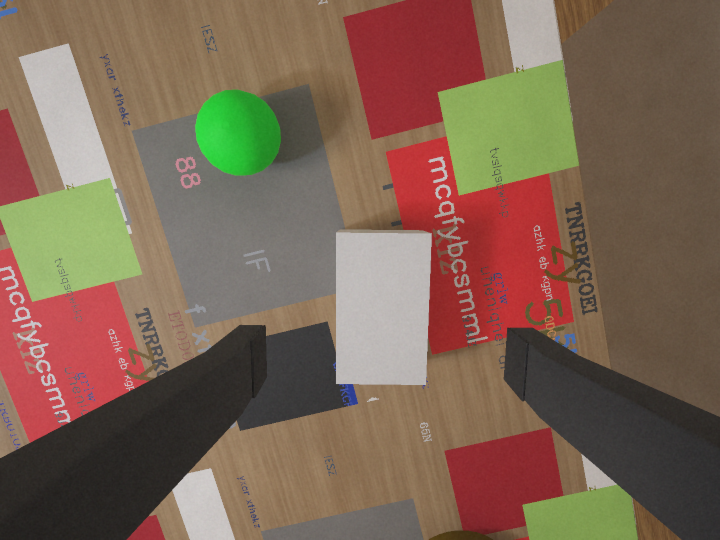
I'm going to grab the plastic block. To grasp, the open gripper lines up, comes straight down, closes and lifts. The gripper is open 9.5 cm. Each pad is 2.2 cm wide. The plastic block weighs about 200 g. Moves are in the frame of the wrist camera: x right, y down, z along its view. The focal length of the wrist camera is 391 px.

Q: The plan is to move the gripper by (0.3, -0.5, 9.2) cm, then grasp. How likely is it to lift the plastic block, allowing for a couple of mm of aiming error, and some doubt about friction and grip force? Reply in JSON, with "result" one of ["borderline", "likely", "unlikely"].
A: {"result": "borderline"}
